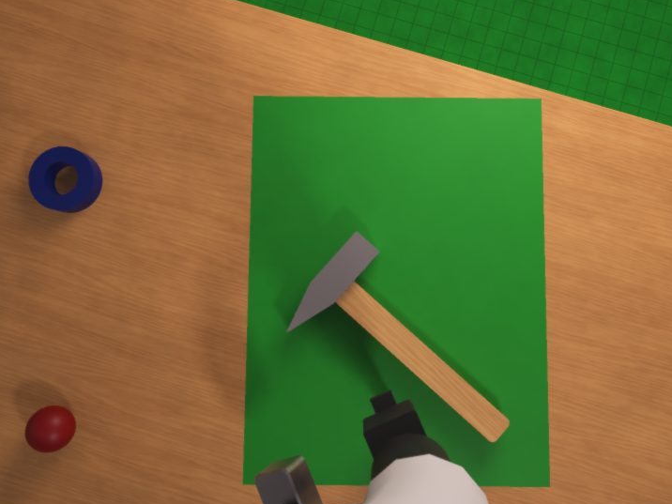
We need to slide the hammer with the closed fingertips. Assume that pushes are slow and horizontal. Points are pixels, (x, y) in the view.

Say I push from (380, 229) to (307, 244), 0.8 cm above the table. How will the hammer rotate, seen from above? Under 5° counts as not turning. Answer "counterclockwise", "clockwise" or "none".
counterclockwise
